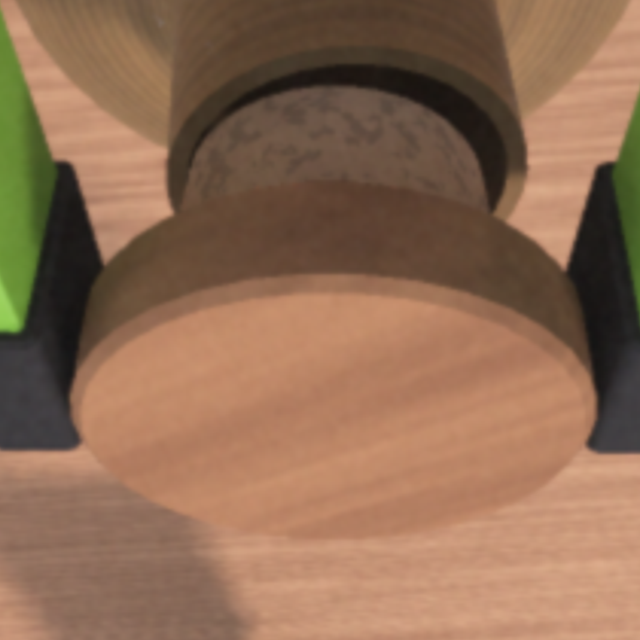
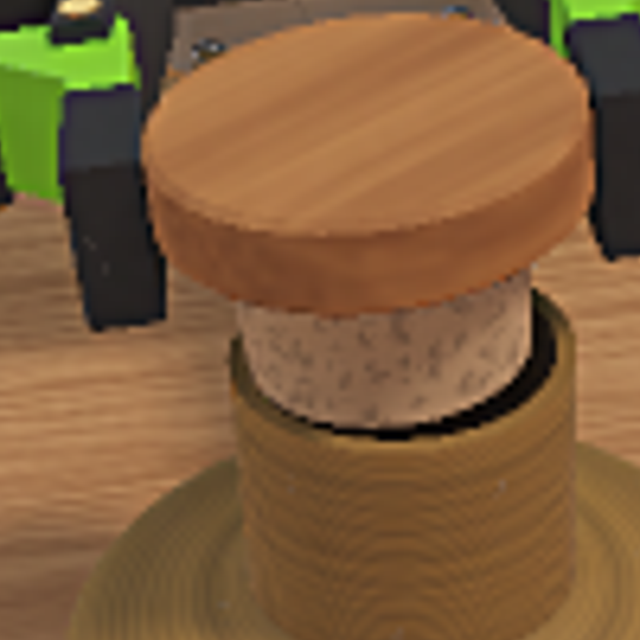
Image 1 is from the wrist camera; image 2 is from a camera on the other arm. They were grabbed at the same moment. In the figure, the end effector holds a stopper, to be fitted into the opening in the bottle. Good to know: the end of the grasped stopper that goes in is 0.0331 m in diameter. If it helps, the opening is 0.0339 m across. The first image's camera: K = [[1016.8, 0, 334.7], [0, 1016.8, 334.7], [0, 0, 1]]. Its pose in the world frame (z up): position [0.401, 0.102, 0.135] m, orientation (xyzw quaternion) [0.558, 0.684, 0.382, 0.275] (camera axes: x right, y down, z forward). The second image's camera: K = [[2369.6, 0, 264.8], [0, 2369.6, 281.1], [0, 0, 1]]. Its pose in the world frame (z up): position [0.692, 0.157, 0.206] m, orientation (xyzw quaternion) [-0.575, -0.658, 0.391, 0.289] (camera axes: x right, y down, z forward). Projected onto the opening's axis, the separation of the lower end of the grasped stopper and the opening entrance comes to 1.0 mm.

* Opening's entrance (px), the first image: (347, 188)
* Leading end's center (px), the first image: (335, 198)
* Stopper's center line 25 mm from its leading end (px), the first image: (333, 402)
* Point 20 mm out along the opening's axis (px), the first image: (359, 346)
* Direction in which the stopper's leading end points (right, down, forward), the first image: [0.01, -0.83, 0.56]
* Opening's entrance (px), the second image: (401, 349)
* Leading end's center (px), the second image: (389, 344)
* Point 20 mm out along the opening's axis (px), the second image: (394, 191)
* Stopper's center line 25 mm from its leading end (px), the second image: (366, 143)
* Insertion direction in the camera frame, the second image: [0.07, 0.85, 0.53]
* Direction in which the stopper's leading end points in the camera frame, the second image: [0.12, 0.84, 0.52]
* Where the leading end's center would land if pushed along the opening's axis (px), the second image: (390, 352)
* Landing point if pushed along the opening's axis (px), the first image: (335, 190)
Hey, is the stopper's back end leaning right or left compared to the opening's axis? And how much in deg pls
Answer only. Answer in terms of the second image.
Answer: Left, 3°
